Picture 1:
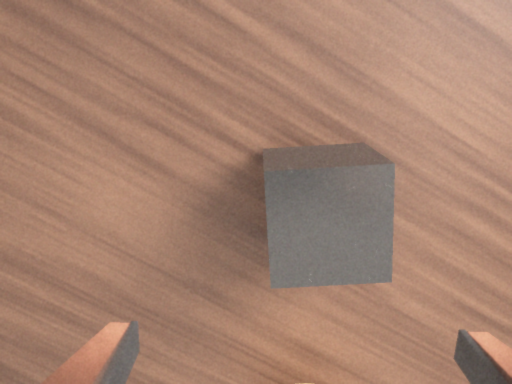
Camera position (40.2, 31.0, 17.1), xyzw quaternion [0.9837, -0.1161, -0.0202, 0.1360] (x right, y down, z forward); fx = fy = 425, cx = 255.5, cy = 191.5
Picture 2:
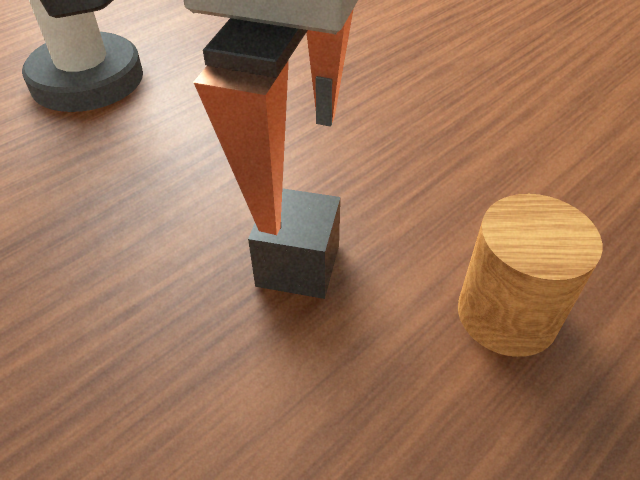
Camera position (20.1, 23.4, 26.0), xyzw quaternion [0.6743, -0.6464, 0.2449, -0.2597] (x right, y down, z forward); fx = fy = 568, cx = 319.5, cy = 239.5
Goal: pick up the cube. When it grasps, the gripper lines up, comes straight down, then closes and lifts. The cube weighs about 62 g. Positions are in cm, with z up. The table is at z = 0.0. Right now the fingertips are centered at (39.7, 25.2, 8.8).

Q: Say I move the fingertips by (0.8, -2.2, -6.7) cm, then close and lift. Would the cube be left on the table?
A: Yes

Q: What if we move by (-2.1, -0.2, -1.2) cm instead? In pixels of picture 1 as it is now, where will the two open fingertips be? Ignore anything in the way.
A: (77, 329) and (353, 336)

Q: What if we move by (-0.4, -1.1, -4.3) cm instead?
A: (172, 288) and (388, 294)

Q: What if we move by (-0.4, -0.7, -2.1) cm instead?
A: (155, 314) and (410, 320)

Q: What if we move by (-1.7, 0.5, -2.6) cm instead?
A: (103, 278) and (353, 285)

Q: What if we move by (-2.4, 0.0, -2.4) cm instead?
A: (83, 301) and (333, 307)
